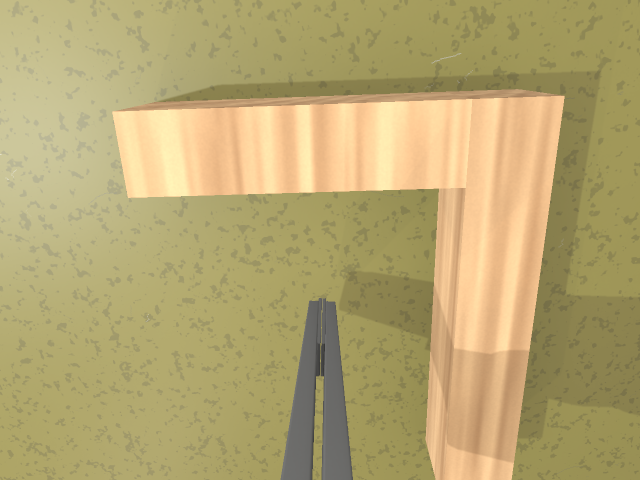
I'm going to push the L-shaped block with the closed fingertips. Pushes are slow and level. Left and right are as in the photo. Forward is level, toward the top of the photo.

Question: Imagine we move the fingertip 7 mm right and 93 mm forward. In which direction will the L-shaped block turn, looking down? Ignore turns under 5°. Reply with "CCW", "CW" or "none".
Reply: CW

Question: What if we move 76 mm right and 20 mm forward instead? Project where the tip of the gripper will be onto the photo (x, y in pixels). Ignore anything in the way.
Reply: (550, 263)

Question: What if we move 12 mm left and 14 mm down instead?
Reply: (291, 296)
